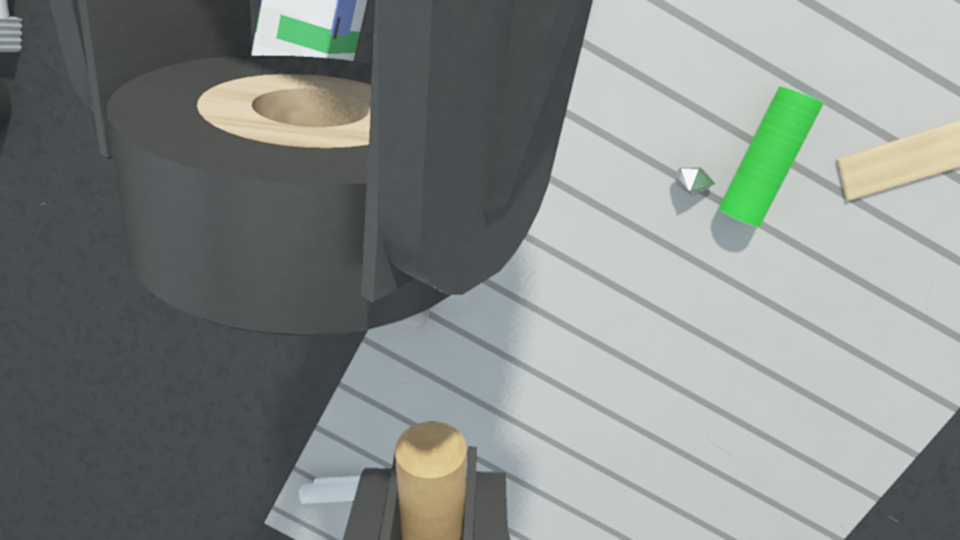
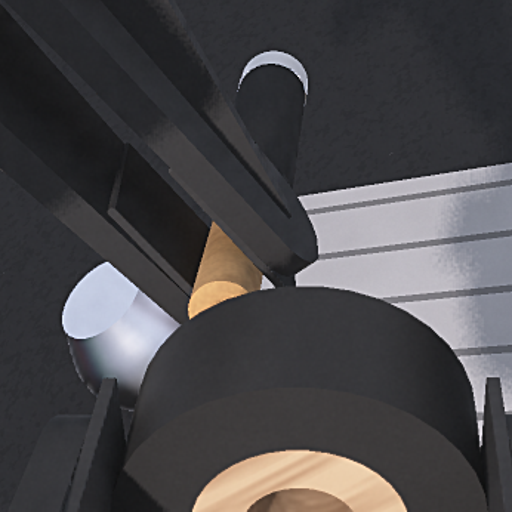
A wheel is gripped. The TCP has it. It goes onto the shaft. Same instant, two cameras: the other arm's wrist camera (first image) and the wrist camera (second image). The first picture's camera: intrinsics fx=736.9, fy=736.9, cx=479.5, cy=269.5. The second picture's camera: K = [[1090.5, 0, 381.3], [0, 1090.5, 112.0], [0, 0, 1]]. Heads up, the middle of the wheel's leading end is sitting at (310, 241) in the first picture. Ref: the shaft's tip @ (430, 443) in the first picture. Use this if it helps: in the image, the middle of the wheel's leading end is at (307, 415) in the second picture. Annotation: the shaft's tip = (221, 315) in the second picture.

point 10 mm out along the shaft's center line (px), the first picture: (429, 393)
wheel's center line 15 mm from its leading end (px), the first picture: (310, 118)
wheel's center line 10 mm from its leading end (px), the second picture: (303, 482)
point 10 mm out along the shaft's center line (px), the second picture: (212, 353)
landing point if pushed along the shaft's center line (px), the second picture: (317, 287)
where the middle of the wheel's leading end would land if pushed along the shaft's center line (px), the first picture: (335, 416)

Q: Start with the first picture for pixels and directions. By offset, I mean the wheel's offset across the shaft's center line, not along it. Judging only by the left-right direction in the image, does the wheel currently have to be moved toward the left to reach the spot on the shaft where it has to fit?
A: No

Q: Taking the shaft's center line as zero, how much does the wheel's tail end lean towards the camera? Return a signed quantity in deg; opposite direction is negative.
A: -6

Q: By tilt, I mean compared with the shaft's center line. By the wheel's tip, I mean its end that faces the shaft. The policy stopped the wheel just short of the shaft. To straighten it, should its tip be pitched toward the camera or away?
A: Its tip should be pitched away from the camera.

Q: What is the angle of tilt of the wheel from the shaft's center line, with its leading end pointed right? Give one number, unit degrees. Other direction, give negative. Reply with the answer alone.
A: -7

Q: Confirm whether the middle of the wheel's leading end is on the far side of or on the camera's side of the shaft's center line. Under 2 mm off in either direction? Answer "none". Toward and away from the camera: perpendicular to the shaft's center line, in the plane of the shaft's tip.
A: far side

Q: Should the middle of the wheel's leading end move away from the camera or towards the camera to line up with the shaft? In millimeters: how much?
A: towards, 6.9 mm
